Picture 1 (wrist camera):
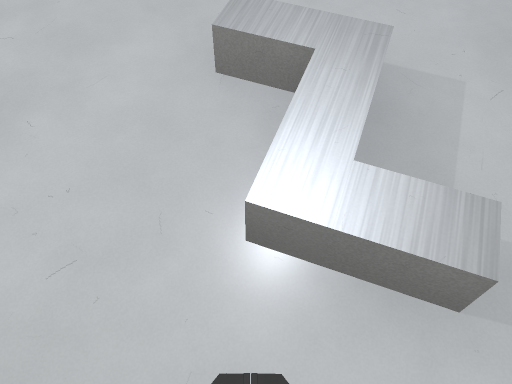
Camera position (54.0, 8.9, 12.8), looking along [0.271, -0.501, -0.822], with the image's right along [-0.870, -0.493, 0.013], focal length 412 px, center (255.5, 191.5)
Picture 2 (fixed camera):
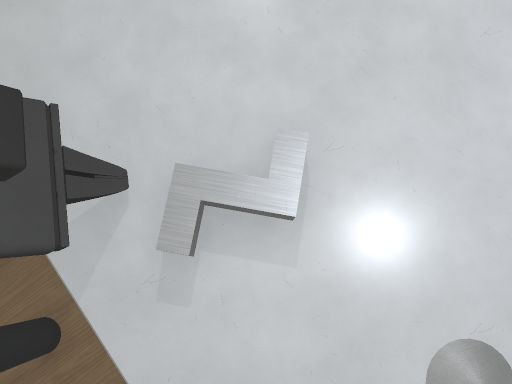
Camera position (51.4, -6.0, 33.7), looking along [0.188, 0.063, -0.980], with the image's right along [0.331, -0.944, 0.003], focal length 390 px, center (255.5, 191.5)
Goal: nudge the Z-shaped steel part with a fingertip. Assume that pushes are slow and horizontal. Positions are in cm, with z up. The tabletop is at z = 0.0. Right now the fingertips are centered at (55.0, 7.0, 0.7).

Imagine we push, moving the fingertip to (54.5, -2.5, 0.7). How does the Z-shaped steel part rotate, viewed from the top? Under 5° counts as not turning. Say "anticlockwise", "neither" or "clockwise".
anticlockwise

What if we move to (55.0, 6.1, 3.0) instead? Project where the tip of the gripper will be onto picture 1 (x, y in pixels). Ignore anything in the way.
(269, 324)

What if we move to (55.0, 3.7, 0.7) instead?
(303, 280)

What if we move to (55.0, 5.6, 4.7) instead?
(284, 277)

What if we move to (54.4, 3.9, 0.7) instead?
(318, 293)

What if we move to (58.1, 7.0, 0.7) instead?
(160, 323)
